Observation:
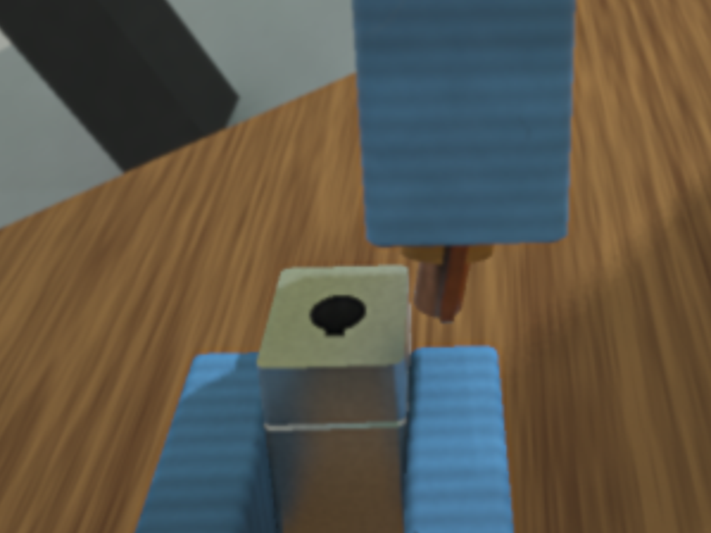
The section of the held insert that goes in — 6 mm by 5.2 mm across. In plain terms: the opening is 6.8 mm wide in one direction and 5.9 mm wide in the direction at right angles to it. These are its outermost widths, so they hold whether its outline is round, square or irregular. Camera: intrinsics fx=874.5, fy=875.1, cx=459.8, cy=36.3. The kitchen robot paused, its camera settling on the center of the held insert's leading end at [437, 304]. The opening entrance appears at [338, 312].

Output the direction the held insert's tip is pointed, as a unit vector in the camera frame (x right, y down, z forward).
[-0.17, 0.95, 0.26]

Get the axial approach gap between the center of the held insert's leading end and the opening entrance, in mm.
1.1

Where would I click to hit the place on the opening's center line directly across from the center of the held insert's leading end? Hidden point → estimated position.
[337, 303]

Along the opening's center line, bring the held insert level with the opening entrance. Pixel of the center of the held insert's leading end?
[437, 313]

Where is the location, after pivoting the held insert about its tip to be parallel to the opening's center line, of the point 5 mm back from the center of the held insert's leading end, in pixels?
[436, 263]

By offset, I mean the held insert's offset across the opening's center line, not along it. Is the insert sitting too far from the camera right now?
No

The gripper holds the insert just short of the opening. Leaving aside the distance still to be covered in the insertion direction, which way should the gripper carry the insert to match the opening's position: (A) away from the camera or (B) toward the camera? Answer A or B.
A

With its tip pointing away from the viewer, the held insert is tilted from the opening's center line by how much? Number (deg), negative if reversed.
-4

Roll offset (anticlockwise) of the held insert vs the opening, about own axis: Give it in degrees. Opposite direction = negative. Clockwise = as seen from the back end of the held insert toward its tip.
17

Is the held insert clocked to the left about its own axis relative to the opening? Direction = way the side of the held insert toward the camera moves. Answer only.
no

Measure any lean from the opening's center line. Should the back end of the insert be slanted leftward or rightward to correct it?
It should be slanted leftward.

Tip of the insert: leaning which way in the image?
Left
